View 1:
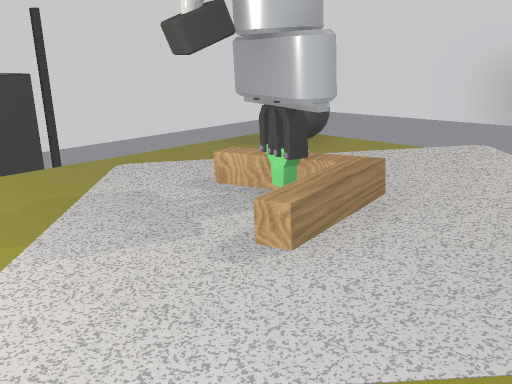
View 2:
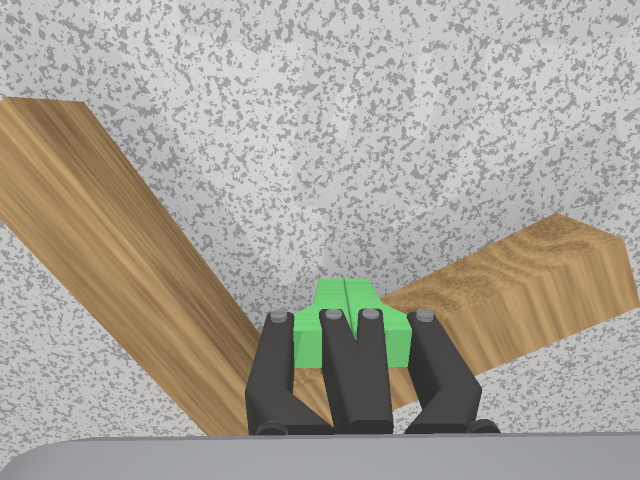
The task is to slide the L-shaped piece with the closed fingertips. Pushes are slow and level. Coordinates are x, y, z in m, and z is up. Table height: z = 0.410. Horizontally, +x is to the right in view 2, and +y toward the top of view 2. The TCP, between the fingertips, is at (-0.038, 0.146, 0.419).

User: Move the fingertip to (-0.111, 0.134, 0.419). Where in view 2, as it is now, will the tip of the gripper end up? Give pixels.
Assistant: (149, 324)

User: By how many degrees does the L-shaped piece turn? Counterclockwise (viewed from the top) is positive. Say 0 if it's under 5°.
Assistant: 0

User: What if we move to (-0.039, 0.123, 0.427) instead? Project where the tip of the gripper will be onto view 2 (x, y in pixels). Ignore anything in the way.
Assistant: (340, 358)

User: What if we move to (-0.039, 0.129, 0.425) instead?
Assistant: (342, 343)

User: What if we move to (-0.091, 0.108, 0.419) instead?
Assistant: (211, 378)
